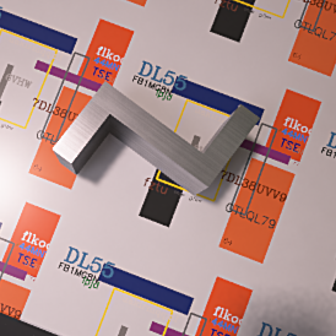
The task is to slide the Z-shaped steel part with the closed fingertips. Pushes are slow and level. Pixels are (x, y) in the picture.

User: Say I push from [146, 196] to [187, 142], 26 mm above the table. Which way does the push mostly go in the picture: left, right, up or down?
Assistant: up

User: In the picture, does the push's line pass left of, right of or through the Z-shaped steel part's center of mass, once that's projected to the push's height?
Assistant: Right of it

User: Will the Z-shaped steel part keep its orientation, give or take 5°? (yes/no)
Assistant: no
